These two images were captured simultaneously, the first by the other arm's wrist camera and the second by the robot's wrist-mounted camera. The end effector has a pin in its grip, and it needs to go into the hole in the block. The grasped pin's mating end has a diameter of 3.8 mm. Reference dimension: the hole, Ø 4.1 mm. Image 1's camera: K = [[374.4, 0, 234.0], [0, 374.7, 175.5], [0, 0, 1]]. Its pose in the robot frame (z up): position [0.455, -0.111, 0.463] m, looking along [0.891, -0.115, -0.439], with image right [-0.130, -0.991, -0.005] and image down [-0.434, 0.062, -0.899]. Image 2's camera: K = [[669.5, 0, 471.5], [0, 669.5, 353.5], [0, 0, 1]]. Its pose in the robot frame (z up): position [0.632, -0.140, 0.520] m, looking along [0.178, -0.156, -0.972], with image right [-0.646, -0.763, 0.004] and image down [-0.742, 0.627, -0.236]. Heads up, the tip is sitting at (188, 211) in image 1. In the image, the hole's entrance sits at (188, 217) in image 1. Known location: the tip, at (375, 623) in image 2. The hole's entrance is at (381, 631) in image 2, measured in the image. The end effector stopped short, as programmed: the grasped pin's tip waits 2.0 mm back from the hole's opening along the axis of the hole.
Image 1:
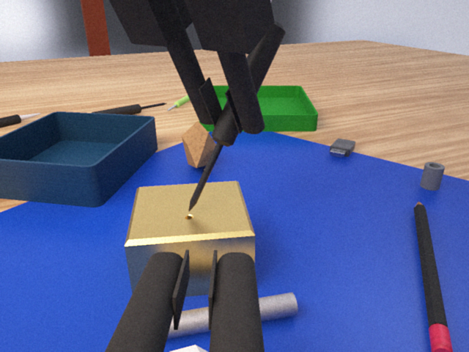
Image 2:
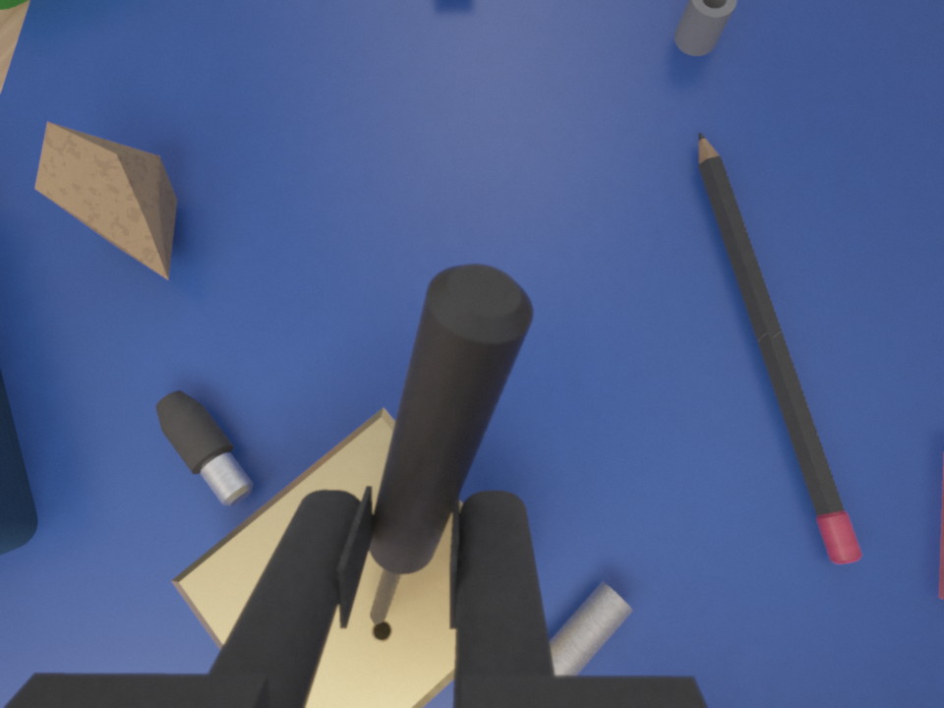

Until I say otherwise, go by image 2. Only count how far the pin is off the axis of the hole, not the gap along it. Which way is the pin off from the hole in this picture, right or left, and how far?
Left, 1 mm
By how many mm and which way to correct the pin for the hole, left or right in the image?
1 mm right
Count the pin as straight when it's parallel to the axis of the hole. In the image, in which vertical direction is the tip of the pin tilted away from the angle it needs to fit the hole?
Down
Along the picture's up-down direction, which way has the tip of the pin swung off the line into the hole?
Downward
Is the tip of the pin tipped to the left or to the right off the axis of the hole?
Left
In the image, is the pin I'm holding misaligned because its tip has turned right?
No
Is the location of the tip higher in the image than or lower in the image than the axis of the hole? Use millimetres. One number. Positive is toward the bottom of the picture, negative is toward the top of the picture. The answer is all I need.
-2
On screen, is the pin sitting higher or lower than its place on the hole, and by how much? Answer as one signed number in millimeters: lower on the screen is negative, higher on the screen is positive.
+2 mm
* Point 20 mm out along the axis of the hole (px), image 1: (186, 183)
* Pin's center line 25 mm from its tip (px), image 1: (208, 169)
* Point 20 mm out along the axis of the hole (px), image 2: (369, 647)
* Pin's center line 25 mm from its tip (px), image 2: (389, 579)
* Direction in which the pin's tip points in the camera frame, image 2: [-0.22, 0.65, 0.73]
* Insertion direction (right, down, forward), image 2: [0.00, 0.24, 0.97]
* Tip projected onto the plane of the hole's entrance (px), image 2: (376, 622)
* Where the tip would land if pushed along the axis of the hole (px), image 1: (189, 214)
